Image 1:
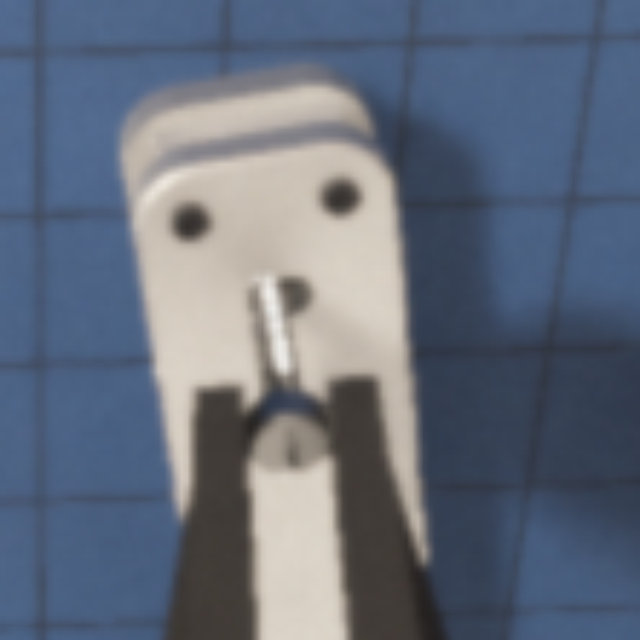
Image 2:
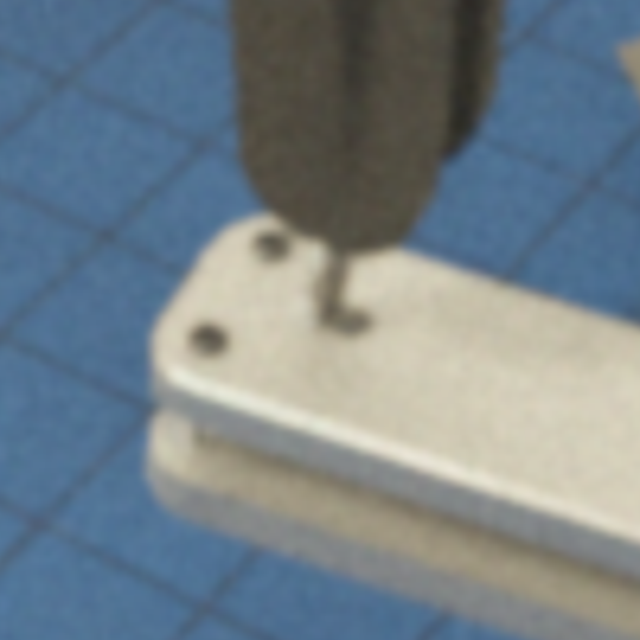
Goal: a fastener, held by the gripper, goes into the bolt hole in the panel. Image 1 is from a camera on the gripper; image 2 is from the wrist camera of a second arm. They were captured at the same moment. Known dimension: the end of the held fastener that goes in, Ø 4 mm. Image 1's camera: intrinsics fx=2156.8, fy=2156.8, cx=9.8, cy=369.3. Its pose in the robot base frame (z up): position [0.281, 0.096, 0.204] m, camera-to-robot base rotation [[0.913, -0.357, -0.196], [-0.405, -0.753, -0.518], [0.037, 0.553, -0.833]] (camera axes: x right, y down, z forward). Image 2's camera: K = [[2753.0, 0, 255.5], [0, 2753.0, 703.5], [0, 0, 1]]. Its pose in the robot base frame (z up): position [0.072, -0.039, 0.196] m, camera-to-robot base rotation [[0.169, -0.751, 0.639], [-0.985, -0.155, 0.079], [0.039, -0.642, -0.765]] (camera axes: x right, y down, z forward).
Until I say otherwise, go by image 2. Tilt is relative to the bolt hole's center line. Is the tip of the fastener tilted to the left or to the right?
The tip is tilted to the left.
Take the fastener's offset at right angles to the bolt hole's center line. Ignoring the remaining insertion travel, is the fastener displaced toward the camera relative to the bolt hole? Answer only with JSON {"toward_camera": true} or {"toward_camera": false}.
{"toward_camera": true}
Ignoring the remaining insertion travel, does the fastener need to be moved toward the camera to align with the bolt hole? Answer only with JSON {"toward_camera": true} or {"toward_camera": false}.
{"toward_camera": false}
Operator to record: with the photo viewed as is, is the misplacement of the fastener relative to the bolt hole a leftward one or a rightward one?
Leftward
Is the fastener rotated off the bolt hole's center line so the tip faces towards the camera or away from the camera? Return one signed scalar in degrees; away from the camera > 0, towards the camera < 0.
+5
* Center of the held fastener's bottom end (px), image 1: x=264, y=292
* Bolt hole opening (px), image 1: x=290, y=295
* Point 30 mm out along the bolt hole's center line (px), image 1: x=339, y=473
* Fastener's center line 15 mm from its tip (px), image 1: x=281, y=394
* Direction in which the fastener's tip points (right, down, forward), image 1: [-0.02, -0.66, 0.75]
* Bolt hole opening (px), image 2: x=350, y=320
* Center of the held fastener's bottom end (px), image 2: x=320, y=316
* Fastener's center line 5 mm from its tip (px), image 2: x=329, y=279
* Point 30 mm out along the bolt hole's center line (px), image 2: x=372, y=59
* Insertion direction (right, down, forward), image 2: [-0.04, 0.64, 0.77]
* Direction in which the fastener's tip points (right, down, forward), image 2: [-0.14, 0.56, 0.81]
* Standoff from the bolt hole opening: 1.8 mm
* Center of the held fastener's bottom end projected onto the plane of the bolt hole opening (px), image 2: x=319, y=330
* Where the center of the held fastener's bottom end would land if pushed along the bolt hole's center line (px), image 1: x=262, y=282
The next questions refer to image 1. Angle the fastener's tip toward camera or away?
away
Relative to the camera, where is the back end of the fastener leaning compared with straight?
Away from the camera
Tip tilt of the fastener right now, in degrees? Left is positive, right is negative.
-3°
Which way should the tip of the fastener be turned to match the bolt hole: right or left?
Left
